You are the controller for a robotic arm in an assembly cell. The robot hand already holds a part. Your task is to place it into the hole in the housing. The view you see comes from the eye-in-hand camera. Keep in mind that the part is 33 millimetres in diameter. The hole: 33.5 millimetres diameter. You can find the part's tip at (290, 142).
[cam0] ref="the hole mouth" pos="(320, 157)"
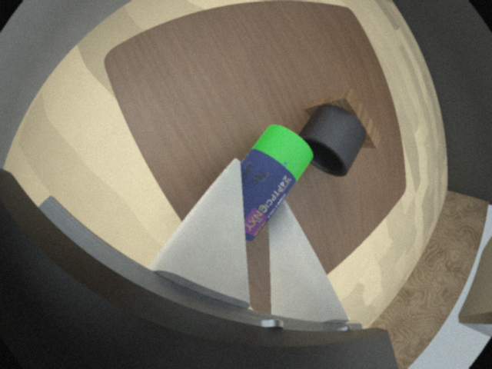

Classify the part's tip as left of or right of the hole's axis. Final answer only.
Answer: Left
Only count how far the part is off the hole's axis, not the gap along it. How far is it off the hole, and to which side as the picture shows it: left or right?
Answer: 21.4 mm to the left
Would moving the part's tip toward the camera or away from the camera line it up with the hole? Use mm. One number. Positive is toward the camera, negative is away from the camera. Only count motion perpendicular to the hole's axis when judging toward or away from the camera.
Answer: -9.8
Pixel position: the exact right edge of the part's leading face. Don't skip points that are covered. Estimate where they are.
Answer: (312, 158)
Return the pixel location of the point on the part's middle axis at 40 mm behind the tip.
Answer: (251, 195)
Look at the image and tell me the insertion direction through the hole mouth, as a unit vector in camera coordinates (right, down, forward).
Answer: [0.60, -0.80, 0.03]
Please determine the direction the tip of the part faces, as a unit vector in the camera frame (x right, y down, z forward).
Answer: [0.60, -0.80, 0.04]
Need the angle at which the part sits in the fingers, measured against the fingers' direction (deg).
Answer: 63°
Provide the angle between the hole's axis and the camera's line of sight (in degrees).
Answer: 67°
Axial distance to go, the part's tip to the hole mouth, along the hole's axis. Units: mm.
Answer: 7.6 mm
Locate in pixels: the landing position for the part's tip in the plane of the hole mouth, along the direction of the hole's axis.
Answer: (296, 133)
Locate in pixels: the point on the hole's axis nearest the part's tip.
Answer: (314, 166)
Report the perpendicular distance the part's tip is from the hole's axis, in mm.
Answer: 23.6 mm
